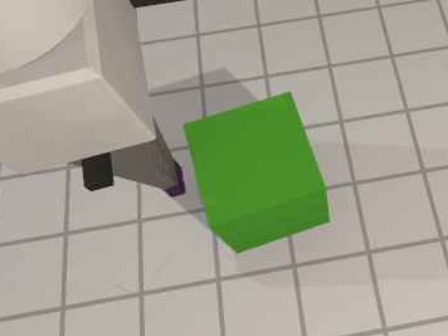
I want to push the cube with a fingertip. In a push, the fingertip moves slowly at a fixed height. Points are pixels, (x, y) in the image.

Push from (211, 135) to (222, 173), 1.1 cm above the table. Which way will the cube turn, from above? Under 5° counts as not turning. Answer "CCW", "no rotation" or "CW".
CCW
